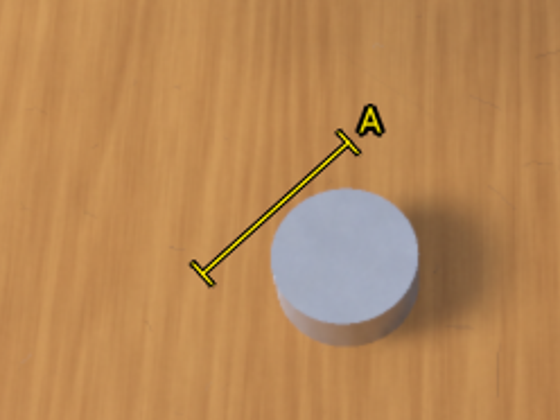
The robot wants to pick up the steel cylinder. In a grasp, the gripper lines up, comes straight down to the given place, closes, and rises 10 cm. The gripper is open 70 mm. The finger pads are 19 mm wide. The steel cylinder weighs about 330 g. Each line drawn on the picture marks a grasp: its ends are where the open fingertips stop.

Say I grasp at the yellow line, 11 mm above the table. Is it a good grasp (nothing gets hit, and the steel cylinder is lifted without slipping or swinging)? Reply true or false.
false
